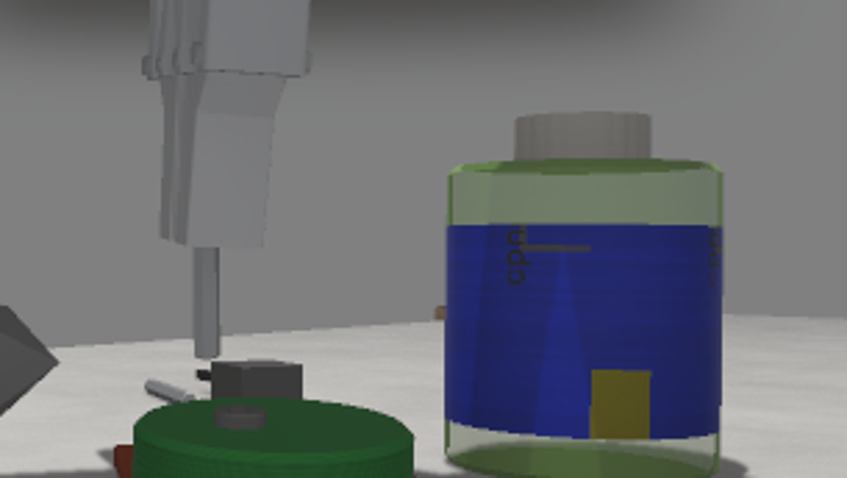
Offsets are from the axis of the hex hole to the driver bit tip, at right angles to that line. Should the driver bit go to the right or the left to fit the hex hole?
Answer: It should go to the right.
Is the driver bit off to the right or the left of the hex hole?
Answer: It's off to the left.
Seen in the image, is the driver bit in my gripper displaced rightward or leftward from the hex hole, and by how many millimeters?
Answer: Leftward, 7.5 mm
